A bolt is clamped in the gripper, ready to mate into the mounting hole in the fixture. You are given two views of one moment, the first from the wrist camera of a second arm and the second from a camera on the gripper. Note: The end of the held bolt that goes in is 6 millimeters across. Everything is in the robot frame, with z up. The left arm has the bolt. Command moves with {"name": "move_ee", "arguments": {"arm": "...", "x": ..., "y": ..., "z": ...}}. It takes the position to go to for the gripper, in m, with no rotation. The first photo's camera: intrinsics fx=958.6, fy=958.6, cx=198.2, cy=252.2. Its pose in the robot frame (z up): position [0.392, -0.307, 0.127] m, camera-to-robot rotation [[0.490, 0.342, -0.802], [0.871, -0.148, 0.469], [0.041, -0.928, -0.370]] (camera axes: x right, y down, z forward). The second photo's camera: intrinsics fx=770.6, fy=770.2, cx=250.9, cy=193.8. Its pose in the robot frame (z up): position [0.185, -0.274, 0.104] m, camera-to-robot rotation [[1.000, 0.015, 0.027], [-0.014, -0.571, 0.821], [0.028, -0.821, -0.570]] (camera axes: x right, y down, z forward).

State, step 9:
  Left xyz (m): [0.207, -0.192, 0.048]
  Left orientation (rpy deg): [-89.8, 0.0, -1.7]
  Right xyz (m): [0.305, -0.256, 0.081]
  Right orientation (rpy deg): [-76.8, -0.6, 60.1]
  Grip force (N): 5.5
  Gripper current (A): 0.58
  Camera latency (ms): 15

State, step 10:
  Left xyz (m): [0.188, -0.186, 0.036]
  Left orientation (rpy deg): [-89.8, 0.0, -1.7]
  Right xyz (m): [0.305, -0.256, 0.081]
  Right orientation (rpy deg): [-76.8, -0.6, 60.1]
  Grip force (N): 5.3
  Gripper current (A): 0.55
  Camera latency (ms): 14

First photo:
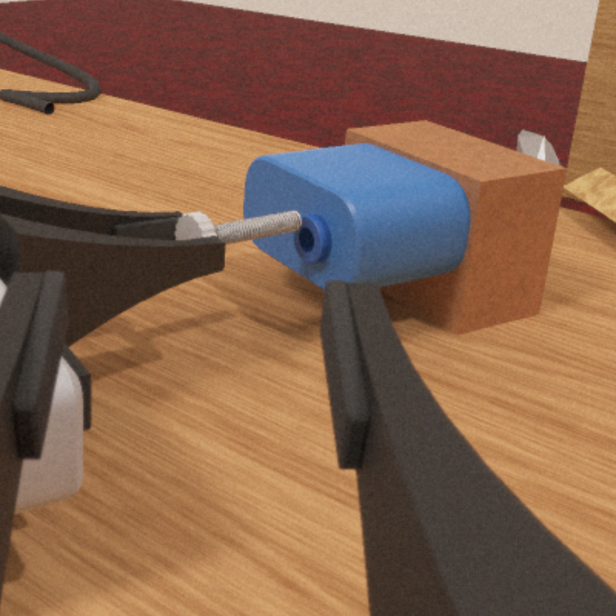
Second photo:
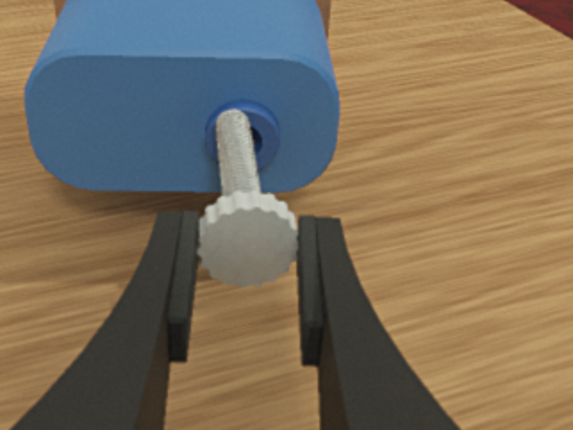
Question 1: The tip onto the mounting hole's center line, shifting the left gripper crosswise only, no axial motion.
{"name": "move_ee", "arguments": {"arm": "left", "x": 0.190, "y": -0.186, "z": 0.030}}
